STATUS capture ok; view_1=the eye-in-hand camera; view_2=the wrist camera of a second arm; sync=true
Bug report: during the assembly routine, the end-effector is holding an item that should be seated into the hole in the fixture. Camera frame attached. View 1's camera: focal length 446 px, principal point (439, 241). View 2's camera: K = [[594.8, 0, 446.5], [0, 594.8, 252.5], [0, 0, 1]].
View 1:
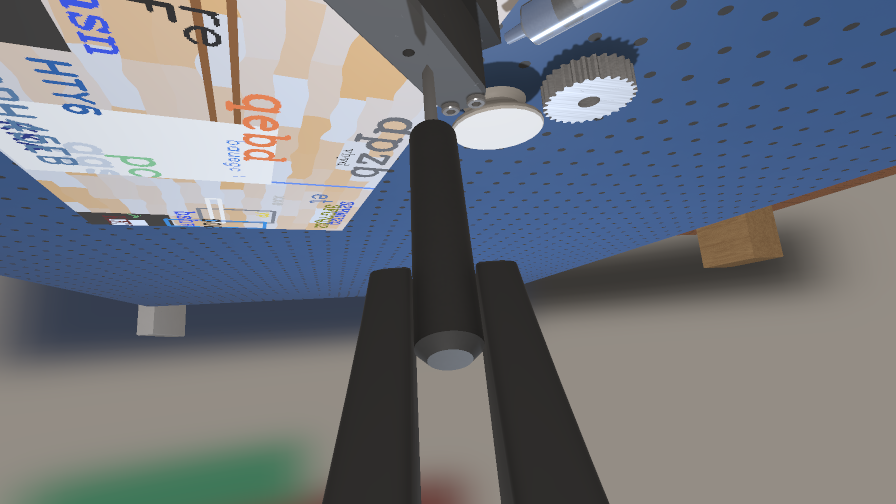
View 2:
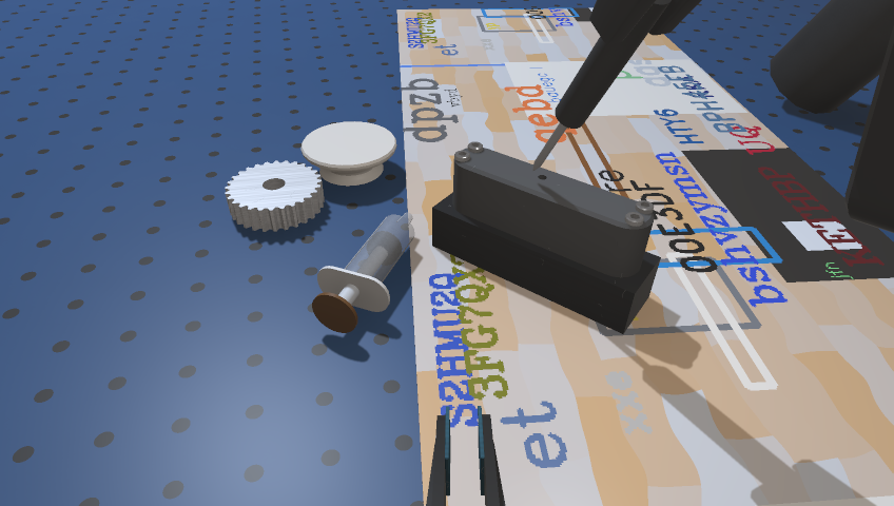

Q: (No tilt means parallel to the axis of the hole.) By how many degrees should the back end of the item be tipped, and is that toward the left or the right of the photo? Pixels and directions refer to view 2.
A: 17°, toward the left.
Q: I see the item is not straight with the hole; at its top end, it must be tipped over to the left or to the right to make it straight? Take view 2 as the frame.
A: It must be tipped to the left.
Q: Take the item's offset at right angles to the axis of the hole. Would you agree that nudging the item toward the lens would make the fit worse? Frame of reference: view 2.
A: Yes
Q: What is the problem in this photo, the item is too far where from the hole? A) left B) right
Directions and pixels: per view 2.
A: A
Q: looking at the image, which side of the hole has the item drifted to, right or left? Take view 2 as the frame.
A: left
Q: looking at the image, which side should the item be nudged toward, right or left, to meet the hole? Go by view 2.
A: right
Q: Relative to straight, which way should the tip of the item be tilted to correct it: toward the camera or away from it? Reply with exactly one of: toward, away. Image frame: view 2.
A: toward
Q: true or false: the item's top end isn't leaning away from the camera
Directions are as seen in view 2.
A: true
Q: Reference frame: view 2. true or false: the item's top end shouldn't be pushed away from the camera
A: false
